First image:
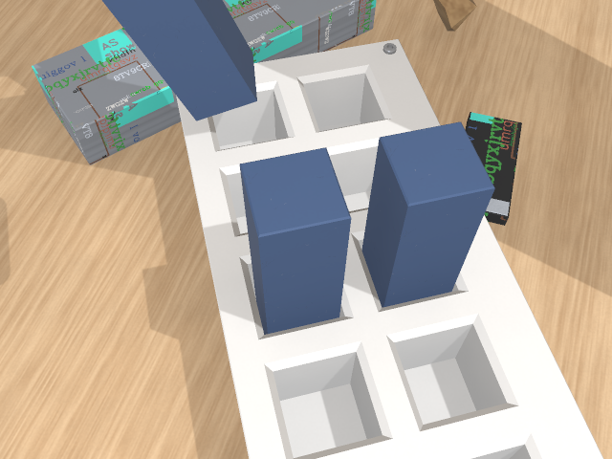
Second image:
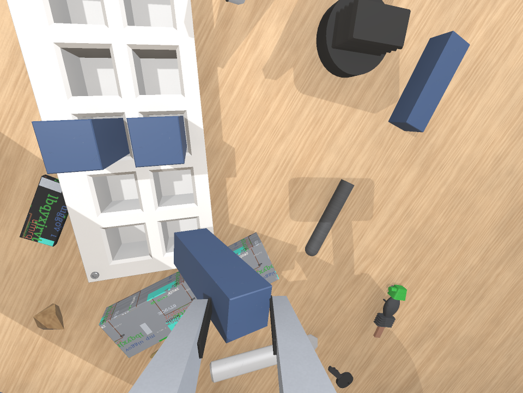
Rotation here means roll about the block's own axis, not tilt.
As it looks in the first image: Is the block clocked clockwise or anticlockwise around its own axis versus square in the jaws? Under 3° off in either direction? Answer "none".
Clockwise
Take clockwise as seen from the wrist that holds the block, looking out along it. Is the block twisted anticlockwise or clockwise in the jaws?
Clockwise
